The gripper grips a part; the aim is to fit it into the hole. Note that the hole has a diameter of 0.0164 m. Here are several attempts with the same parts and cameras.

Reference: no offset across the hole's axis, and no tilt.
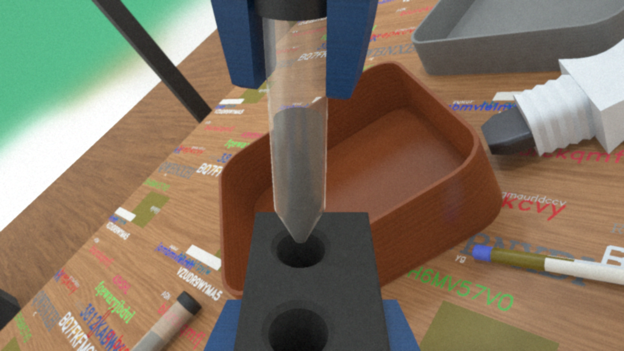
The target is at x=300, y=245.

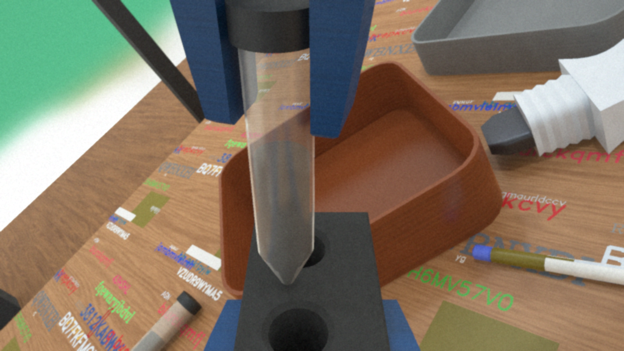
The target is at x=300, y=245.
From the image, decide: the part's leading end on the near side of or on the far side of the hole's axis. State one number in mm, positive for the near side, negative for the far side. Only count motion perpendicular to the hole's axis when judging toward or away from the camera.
+16
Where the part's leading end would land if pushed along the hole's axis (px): x=287, y=283
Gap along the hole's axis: 2 mm

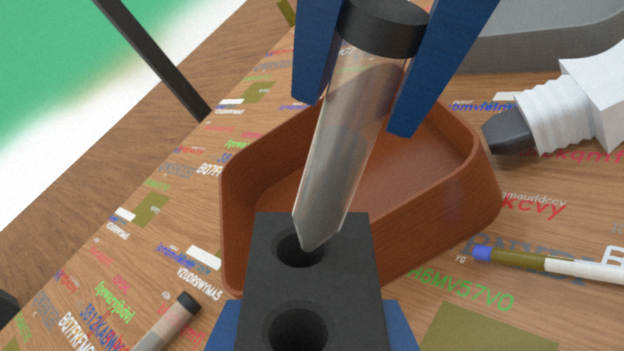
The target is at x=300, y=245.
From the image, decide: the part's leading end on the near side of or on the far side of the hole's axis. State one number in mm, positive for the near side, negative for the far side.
+1
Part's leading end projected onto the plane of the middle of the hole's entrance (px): x=307, y=248
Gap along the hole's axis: 1 mm

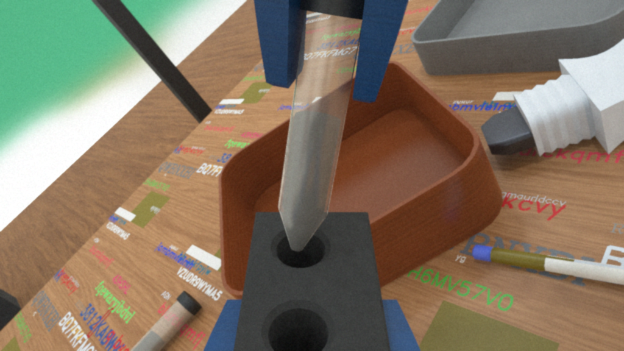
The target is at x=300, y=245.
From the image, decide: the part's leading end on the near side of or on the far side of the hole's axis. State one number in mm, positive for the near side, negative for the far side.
+2
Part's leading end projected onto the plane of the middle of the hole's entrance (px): x=296, y=249
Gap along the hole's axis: 1 mm

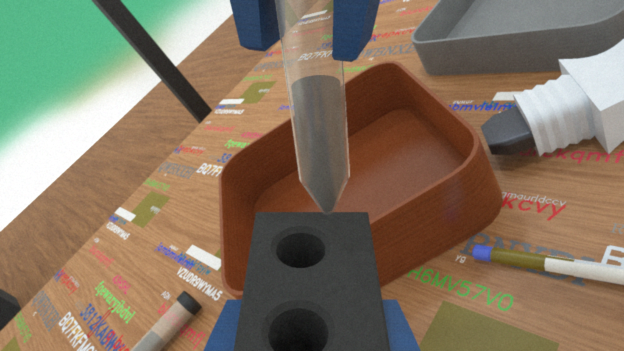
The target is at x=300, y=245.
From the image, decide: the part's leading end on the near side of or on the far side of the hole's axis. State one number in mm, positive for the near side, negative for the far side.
-6
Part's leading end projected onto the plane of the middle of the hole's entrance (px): x=327, y=233
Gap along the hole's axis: 10 mm

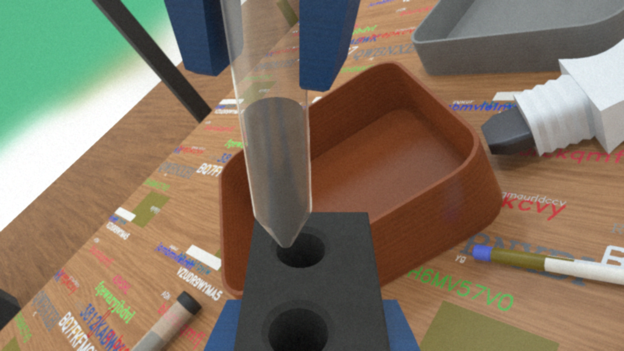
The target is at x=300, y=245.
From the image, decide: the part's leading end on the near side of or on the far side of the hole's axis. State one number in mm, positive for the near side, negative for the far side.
+12
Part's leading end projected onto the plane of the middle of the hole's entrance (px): x=287, y=274
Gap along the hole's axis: 13 mm

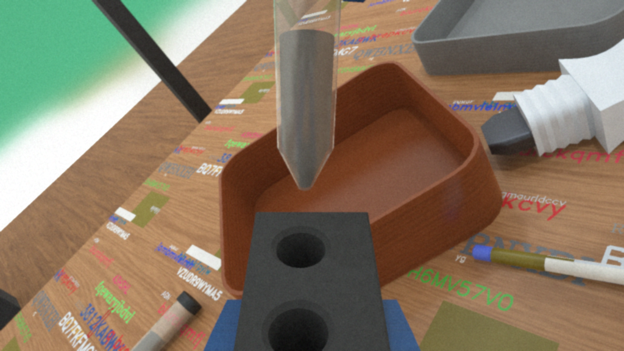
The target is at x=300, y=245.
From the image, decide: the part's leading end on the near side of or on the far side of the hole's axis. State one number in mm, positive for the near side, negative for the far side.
+1
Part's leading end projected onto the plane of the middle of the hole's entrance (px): x=305, y=246
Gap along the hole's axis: 25 mm

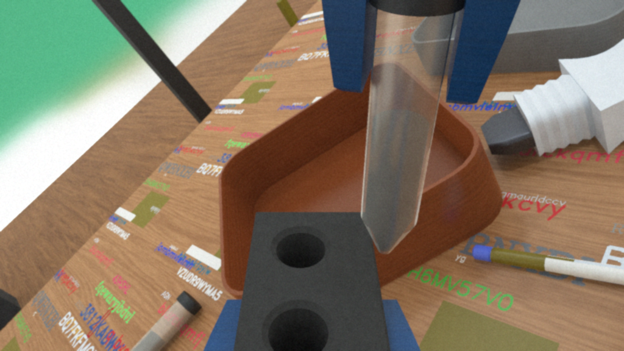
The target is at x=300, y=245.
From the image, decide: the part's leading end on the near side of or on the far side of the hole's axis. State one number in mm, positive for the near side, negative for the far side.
+8
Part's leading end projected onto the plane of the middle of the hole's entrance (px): x=381, y=268
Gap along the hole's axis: 8 mm
